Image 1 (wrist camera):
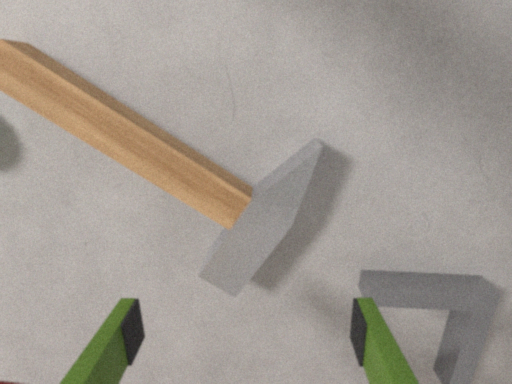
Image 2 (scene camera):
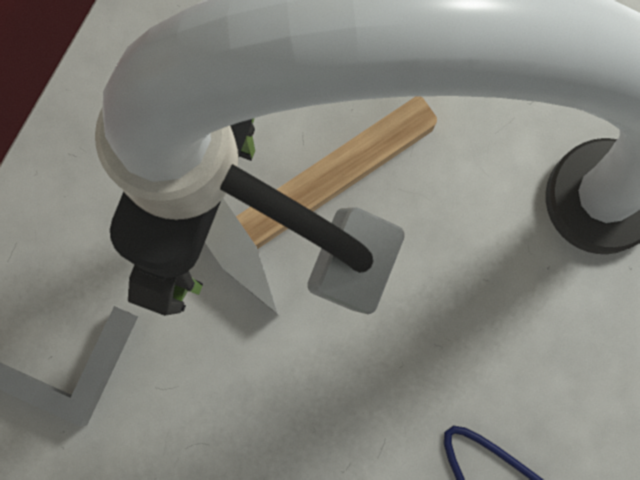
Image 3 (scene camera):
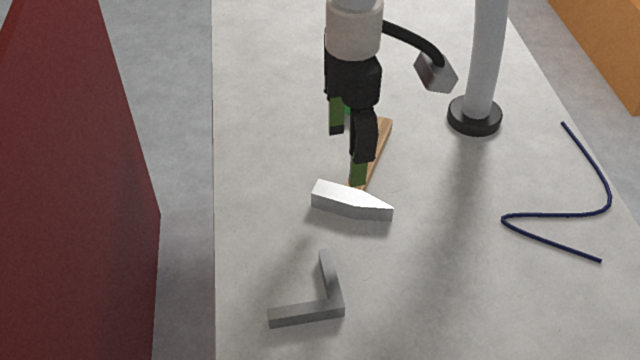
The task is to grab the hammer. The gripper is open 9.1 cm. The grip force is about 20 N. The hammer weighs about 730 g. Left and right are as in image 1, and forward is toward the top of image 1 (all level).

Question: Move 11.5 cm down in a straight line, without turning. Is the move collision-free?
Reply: No.
